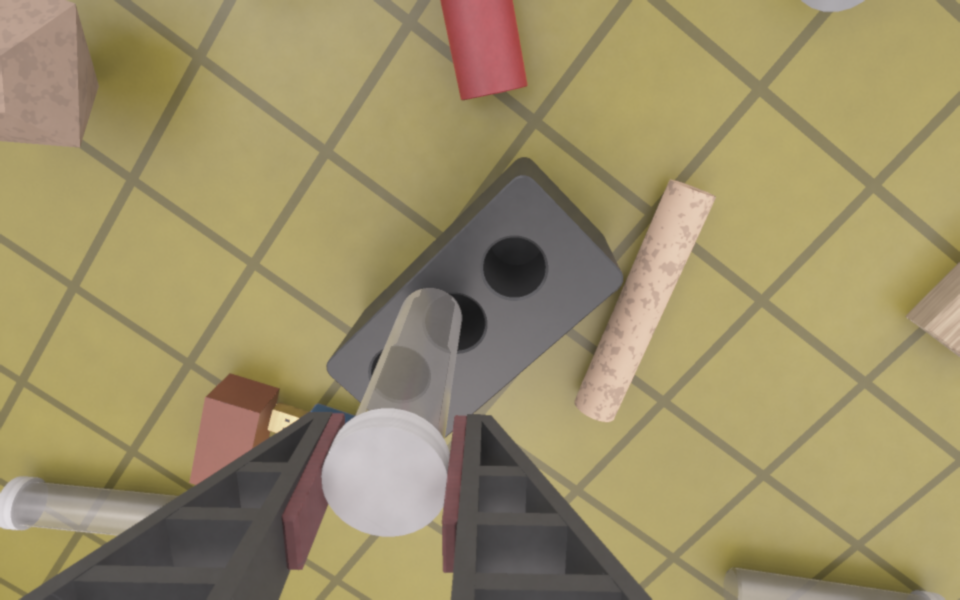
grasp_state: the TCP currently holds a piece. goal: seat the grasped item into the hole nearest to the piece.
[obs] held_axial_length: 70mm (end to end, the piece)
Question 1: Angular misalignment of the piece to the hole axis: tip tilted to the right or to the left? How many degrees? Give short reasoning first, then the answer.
Tip at (430, 316)
50 mm back along its center line: (403, 414)
If it were straight, that would be at (389, 416)
The difference has a component of 12.9 px to the right
At about 5.84 px/mm, that's 12.9 / 5.84 = 2.2 mm
Its tail end leans asin(2.2 / 50) = 3° that way, so its tip points to the left
Final answer: 3° left
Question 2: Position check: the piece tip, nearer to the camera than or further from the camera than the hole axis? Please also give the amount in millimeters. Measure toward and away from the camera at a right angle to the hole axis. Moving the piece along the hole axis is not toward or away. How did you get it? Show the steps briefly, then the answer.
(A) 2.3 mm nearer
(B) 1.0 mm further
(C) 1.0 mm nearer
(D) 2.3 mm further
Tip at (430, 316), hole at (454, 323)
Gap along the axis ≈ 6.3 mm
Pushed straight in, it lands at (434, 307)
Its miss has a component of 8.4 px nearer to the camera
Scale that way ≈ 3.66 px/mm
Offset = 8.4 / 3.66 = 2.3 mm
Final answer: A
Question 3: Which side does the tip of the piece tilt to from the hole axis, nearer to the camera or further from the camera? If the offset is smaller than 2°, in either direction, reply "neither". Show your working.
Tip at (430, 316)
50 mm back along its center line: (403, 414)
If it were straight, that would be at (389, 416)
The difference has a component of 6.0 px nearer to the camera
At about 5.11 px/mm, that's 6.0 / 5.11 = 1.2 mm
Its tail end leans asin(1.2 / 50) = 1° that way, so its tip points further from the camera
Final answer: neither
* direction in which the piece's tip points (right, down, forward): [0.02, -0.31, 0.95]
